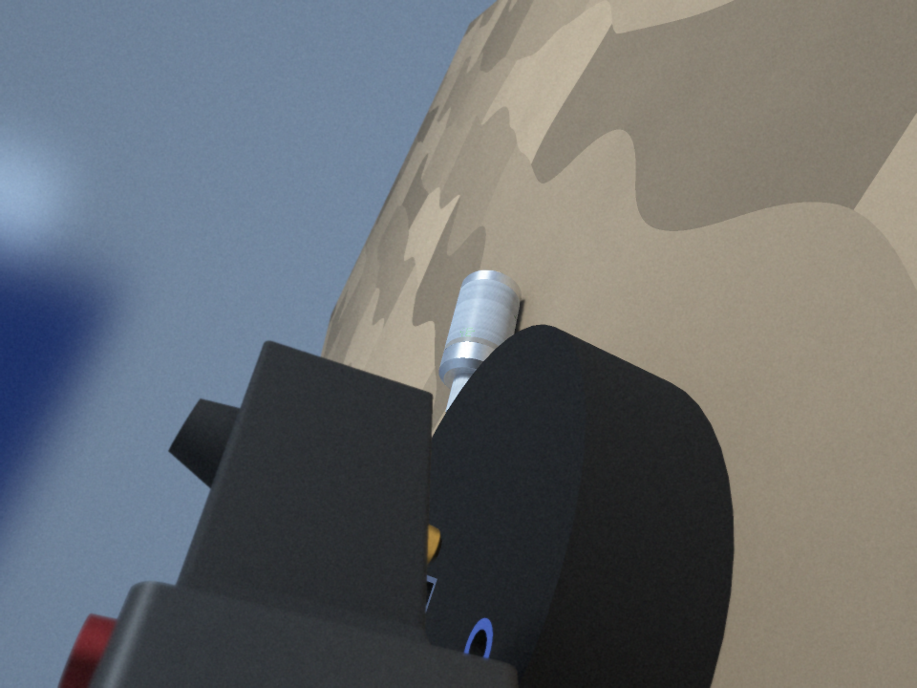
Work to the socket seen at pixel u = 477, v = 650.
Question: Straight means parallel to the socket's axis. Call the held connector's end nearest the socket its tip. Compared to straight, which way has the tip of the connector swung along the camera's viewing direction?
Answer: Away from the camera

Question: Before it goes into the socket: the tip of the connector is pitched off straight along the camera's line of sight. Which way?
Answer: Away from the lens

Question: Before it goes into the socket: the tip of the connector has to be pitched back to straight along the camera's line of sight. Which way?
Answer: Toward the lens

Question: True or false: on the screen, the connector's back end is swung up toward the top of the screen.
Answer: True

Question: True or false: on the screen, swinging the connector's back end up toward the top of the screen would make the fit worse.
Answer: True

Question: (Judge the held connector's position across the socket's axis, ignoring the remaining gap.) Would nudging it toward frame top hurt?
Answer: Yes

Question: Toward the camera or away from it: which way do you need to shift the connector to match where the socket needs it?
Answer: Away
